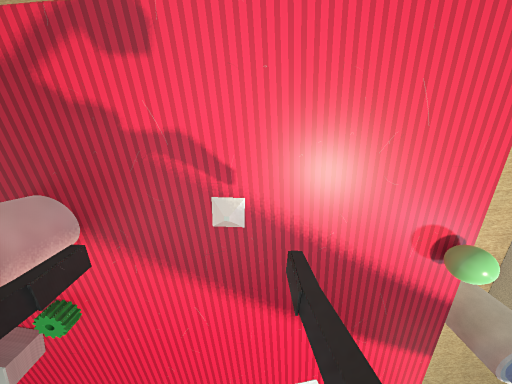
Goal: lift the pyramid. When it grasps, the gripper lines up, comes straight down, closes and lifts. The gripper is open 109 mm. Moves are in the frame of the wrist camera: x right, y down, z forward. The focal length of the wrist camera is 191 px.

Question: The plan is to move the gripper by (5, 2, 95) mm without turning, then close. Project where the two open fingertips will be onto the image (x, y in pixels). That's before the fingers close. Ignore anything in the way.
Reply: (173, 227) and (276, 230)

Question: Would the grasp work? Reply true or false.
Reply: false

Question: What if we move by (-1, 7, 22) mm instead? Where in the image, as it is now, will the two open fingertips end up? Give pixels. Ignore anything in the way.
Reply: (117, 255) and (280, 259)

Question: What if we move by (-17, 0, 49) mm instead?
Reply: (120, 235) and (255, 239)

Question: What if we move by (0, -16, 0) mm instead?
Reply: (89, 226) and (286, 232)

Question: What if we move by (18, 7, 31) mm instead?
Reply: (152, 251) and (305, 255)

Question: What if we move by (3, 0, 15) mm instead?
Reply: (114, 247) and (288, 252)

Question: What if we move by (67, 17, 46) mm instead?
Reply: (224, 258) and (361, 261)
